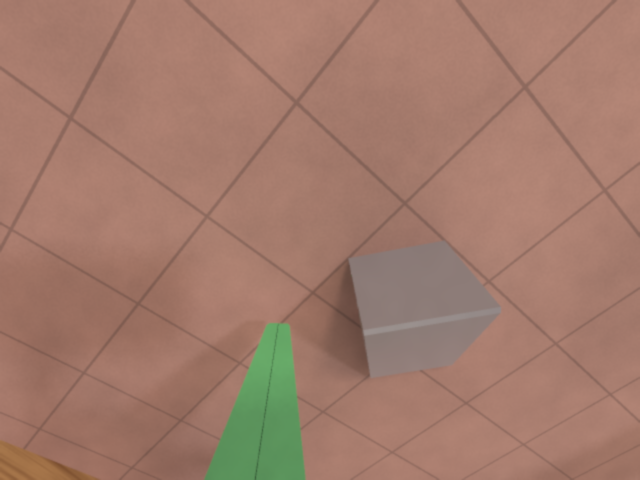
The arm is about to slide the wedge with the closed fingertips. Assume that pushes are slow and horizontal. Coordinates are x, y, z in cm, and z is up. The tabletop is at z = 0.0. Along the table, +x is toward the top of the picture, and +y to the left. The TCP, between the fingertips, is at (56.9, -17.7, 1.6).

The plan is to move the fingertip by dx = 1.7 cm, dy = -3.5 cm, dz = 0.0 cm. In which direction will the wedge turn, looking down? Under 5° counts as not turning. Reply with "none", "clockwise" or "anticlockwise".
clockwise
